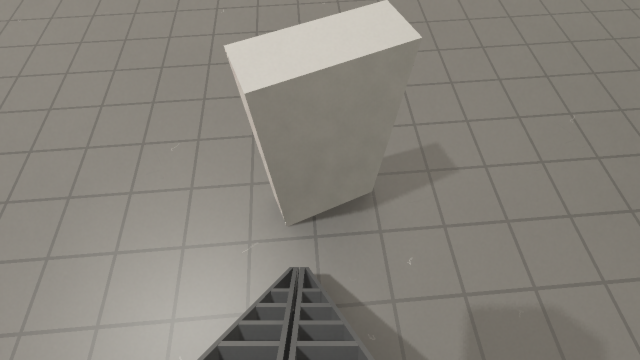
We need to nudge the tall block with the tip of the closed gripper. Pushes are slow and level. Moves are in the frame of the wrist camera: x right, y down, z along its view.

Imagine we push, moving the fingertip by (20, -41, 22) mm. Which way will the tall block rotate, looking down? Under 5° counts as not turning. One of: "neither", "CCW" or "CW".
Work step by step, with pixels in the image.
The push goes from (299, 280) to (343, 184).
In the image, it goes mostly up.
The center of mass is at (323, 143). Projected to the push's height, it's at (323, 180).
The push's line passes right of the center of mass.
Pushing up, right of the center of mass, turns it counterclockwise.
Answer: CCW
